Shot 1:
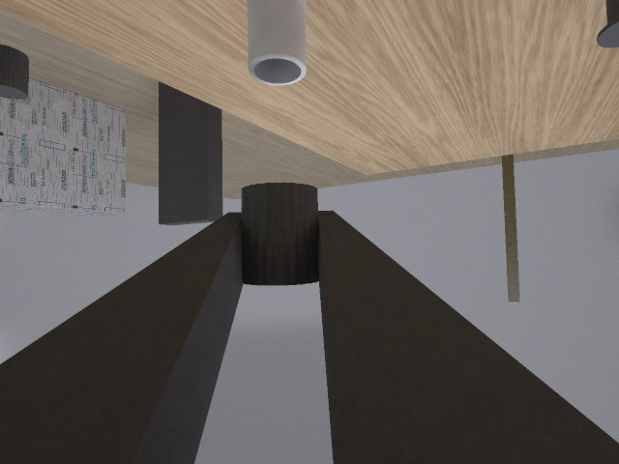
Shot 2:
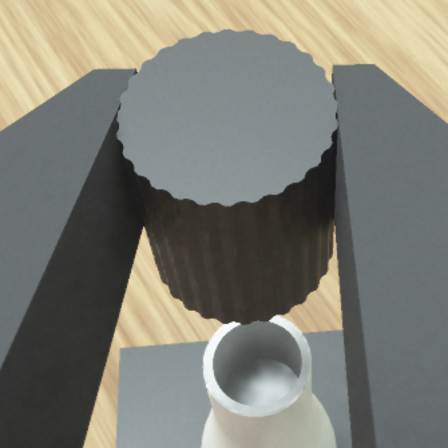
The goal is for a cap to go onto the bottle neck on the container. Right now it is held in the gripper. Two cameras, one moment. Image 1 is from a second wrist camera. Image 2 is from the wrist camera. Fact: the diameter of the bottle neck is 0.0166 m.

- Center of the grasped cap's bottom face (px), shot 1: (279, 189)
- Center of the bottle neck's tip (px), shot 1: (277, 71)
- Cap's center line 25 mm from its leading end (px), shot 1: (281, 276)
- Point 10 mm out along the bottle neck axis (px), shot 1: (278, 106)
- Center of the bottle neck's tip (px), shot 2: (257, 362)
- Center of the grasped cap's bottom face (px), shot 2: (244, 241)
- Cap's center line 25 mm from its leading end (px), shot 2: (228, 119)
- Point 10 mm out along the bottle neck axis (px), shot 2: (253, 335)
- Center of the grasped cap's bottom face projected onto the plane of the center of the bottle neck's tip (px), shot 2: (257, 349)
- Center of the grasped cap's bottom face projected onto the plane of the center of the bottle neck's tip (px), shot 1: (277, 75)
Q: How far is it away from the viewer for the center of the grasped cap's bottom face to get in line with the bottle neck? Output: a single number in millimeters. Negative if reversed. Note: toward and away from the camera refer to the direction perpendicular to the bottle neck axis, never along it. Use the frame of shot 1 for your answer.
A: -2.1
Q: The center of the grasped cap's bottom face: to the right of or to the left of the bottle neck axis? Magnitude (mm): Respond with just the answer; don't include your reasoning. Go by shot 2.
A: Right, 0.3 mm
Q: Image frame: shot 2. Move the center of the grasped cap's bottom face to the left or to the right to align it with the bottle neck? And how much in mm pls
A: Left, 0.3 mm
